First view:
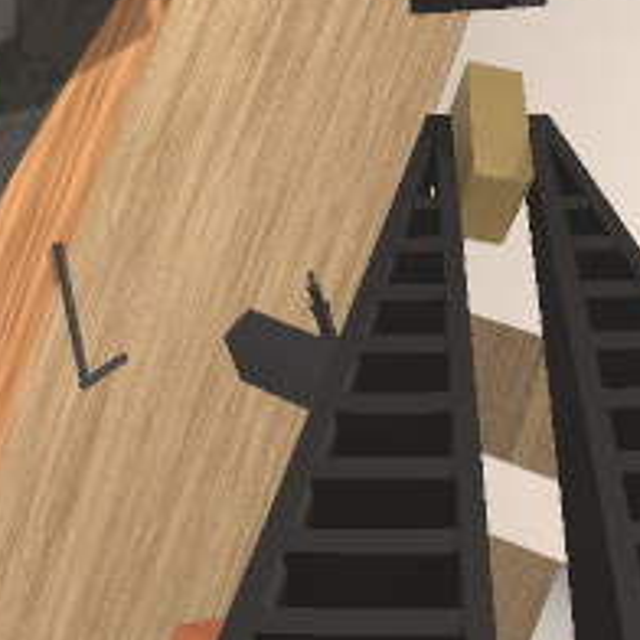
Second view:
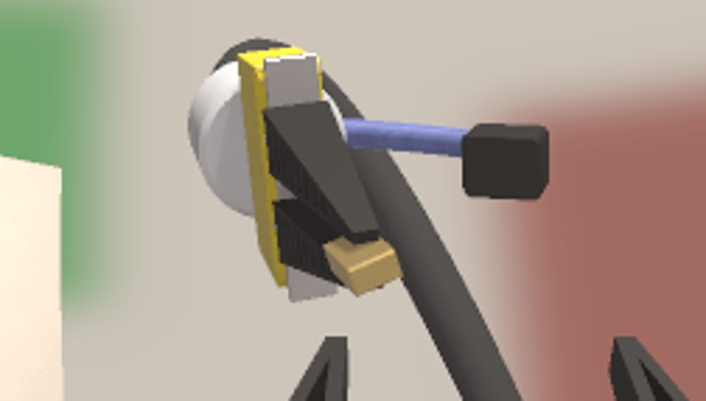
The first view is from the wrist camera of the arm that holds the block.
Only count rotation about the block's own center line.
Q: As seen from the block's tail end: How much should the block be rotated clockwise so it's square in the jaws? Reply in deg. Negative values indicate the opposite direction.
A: -13.9

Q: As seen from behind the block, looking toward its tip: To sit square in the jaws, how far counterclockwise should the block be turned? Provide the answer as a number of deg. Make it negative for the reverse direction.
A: 13.9

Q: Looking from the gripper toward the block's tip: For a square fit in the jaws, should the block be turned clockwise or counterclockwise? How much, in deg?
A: counterclockwise, 13.9°

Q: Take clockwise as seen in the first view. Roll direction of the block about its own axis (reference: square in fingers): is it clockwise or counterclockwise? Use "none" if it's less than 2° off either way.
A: clockwise
